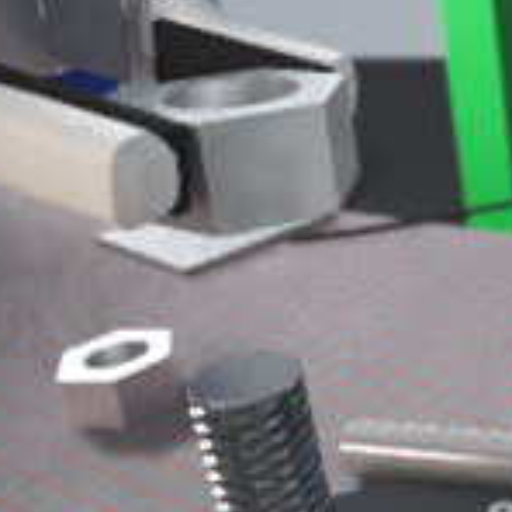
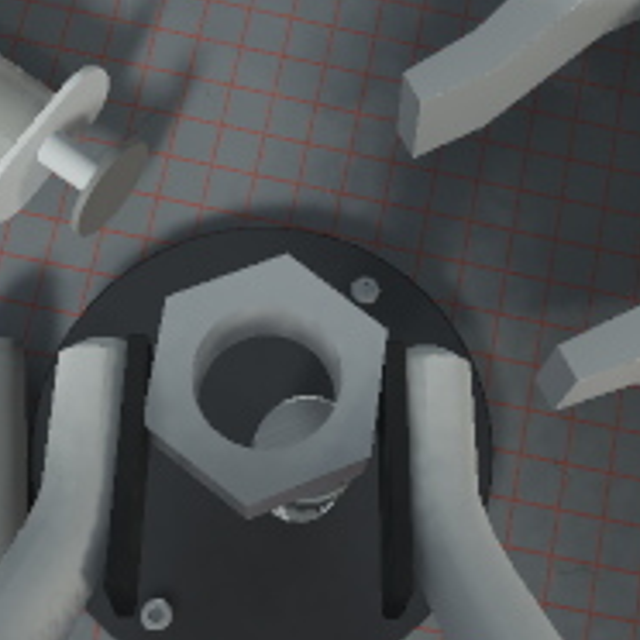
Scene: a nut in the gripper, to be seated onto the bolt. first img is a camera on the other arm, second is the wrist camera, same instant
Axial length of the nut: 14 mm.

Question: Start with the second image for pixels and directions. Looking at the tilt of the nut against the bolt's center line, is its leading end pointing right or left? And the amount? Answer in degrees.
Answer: 0 degrees

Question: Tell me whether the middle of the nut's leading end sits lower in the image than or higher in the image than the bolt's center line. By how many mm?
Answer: higher, 3.1 mm

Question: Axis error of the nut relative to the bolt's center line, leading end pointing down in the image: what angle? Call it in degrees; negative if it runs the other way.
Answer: 3
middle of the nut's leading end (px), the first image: (251,197)
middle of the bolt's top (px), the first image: (243,375)
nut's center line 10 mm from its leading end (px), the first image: (238,121)
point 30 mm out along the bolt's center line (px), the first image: (189,160)
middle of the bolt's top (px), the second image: (308,448)
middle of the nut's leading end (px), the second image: (267,401)
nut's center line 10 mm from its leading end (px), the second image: (267,382)
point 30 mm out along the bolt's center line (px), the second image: (317,418)
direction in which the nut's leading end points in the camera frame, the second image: [-0.08, 0.29, 0.95]
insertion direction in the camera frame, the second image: [-0.08, 0.24, 0.97]
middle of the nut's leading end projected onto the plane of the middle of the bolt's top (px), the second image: (266,426)
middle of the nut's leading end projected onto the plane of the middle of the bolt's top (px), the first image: (288,356)

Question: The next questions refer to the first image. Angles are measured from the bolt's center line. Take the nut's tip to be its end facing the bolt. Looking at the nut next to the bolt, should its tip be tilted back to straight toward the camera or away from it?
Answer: Its tip should be tilted back toward the camera.

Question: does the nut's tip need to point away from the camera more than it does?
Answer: no
